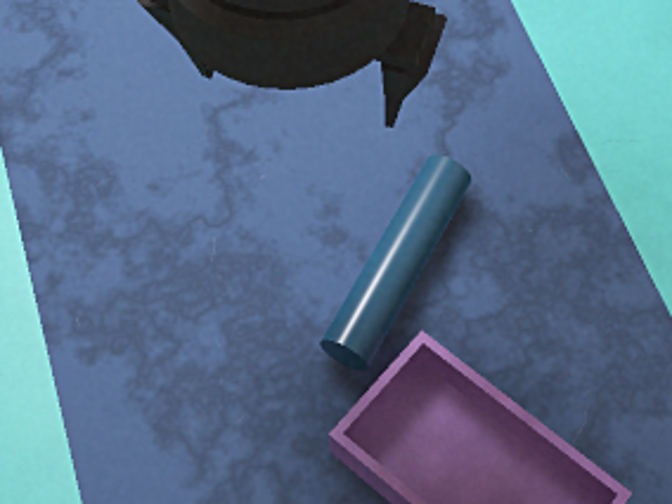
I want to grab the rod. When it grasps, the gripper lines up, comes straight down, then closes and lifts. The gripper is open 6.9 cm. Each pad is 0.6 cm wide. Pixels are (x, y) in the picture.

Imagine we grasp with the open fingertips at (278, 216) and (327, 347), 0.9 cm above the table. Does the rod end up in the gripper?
No
